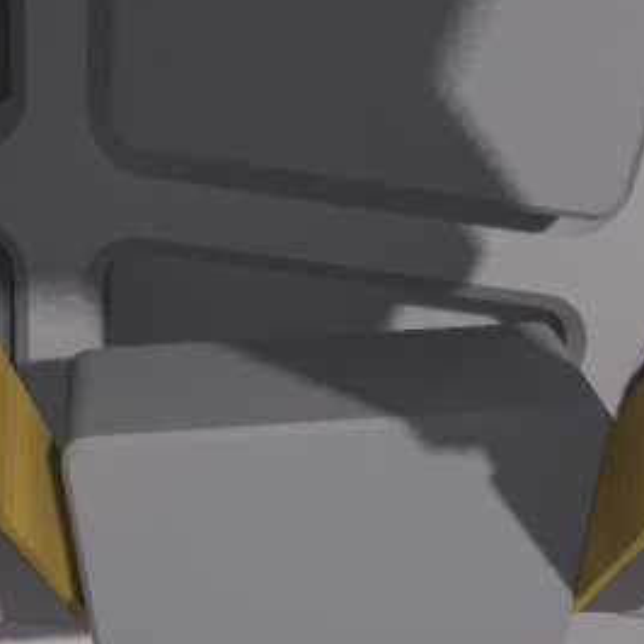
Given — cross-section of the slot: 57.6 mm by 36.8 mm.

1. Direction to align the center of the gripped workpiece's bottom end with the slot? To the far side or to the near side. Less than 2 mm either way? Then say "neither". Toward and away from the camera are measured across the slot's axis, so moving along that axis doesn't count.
neither

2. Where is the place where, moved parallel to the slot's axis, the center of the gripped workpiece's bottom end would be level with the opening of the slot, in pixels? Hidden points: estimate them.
(312, 436)

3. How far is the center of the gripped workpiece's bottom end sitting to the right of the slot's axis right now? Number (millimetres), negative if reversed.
-1

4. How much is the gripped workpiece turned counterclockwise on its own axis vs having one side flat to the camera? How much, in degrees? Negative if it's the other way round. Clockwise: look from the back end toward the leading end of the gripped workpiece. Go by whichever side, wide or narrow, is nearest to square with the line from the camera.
-13

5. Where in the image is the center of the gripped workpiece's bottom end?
(314, 469)

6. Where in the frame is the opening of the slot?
(321, 433)

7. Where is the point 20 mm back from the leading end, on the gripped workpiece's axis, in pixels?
(339, 565)

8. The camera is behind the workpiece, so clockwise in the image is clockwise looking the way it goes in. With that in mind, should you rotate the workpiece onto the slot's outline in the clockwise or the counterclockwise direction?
Rotate it in the clockwise direction.

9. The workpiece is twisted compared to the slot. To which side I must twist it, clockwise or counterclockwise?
Clockwise

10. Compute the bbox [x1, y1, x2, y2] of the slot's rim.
[93, 250, 579, 583]

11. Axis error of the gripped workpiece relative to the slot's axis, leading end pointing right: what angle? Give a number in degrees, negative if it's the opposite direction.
-5

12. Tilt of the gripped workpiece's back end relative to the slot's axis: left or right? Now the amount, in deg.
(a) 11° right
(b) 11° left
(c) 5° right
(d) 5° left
c

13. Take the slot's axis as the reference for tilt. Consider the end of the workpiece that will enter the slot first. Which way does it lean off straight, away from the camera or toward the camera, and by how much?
Toward the camera, 8°

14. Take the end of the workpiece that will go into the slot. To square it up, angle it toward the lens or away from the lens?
Away from the lens

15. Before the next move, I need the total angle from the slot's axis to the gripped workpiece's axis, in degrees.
10°
